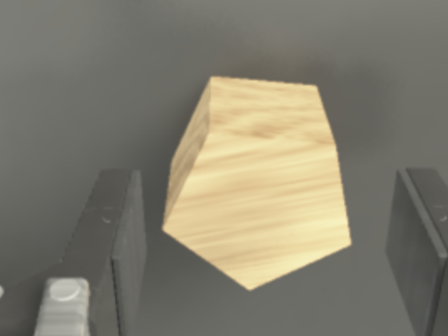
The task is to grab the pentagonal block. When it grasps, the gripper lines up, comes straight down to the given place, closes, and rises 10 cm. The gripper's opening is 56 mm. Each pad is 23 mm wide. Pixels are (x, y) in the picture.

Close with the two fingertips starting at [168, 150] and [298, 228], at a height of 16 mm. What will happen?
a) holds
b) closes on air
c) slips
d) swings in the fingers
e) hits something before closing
a
